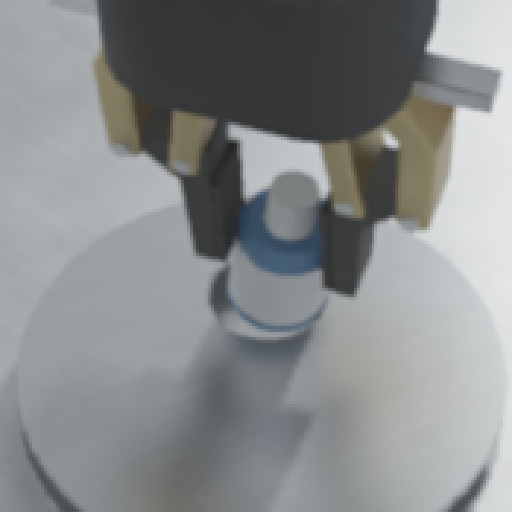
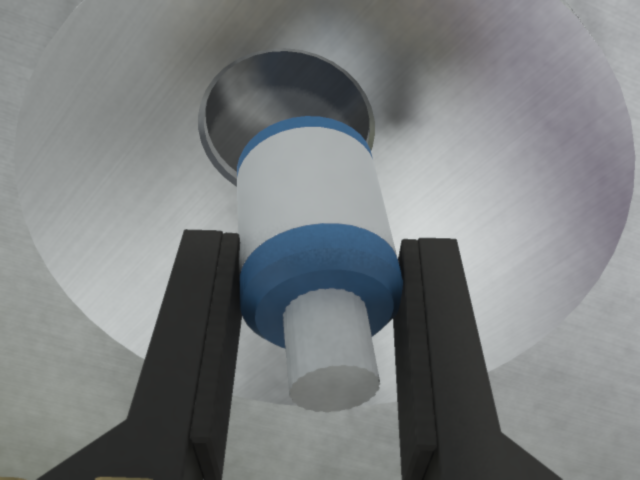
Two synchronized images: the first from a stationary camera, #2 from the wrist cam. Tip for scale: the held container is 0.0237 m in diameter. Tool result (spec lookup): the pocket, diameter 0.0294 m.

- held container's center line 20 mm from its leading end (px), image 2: x=315, y=249
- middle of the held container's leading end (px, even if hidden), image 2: x=304, y=164
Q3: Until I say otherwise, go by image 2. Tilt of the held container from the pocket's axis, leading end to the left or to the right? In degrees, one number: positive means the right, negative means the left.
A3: -8
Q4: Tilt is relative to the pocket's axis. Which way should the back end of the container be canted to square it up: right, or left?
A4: It should be canted left.
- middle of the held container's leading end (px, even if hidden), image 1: x=275, y=296
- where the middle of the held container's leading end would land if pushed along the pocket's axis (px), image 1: x=275, y=307
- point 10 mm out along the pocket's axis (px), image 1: x=268, y=265
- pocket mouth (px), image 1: x=267, y=292
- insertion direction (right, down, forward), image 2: [0.02, -0.66, 0.76]
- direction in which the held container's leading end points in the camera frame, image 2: [-0.10, -0.73, 0.67]
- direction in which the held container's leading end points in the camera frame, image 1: [-0.11, 0.61, 0.78]
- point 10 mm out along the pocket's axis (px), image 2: x=282, y=164
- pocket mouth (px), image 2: x=286, y=132
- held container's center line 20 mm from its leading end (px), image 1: x=284, y=250
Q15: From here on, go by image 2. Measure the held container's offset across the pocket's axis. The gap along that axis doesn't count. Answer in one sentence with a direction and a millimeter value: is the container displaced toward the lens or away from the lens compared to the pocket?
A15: It is displaced 3.8 mm away from the lens.
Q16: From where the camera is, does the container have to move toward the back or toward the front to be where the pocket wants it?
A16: front
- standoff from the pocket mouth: 3.9 mm
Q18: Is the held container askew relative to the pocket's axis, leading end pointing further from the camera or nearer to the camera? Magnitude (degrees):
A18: 6° nearer
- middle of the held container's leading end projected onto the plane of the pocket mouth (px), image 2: x=305, y=152
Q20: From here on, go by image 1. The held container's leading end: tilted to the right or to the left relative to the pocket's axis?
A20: left
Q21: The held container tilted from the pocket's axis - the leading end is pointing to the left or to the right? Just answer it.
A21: left
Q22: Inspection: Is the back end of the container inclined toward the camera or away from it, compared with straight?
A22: The back end is inclined 8° toward the camera.
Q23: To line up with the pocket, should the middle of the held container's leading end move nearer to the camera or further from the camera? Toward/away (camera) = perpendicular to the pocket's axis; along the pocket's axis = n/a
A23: further
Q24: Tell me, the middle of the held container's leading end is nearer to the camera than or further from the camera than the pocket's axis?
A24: nearer
